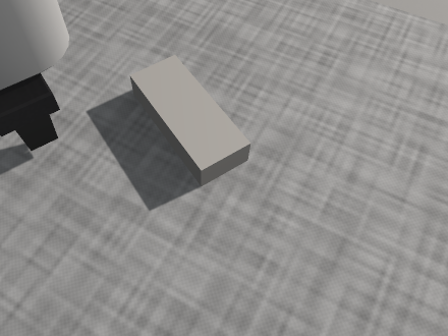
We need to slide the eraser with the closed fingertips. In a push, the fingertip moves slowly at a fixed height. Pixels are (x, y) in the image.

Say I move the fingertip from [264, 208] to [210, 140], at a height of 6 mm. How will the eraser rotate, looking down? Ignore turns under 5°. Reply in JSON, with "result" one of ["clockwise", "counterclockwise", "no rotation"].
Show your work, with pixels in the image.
In the image, it goes mostly up.
The center of mass is at [187, 116].
The push's line passes through the center of mass.
Pushing up, through the center of mass, slides it with almost no turn.
Answer: {"result": "no rotation"}
